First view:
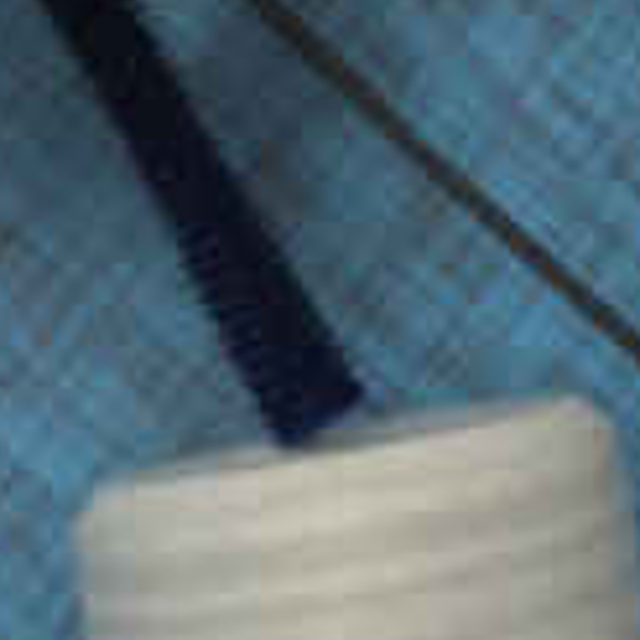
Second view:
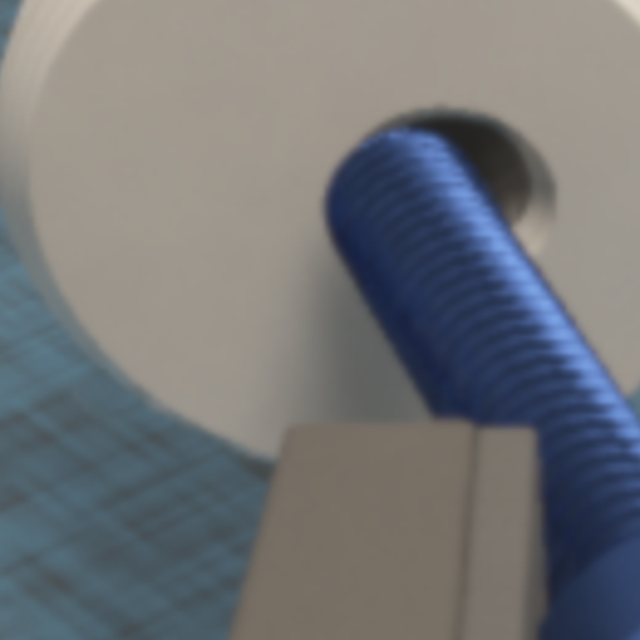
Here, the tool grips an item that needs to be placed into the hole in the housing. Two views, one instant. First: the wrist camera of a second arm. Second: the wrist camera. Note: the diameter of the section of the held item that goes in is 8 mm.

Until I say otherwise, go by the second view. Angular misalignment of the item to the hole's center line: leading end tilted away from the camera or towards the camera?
away
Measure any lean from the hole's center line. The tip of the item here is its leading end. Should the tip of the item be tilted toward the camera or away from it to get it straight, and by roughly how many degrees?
Toward the camera, 9.3°
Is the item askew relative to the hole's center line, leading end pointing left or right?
left
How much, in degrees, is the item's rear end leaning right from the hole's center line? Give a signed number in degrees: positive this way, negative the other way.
19.9
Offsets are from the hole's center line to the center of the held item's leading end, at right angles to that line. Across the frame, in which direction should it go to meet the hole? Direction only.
right
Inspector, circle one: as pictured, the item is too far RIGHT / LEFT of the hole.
Left
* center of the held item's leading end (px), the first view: x=322, y=421
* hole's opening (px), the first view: x=290, y=449
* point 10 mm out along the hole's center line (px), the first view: x=268, y=306
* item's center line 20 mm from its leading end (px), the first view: x=186, y=175
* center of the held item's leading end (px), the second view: x=396, y=197
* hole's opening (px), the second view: x=449, y=199
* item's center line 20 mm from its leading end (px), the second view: x=518, y=393
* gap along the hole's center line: 1.5 mm
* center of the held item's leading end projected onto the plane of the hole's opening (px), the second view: x=398, y=181
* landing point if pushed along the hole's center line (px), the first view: x=325, y=443
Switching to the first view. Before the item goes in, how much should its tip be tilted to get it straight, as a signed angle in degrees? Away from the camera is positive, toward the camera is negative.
-7.7°
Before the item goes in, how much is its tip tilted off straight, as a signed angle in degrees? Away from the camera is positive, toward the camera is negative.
+7.7°
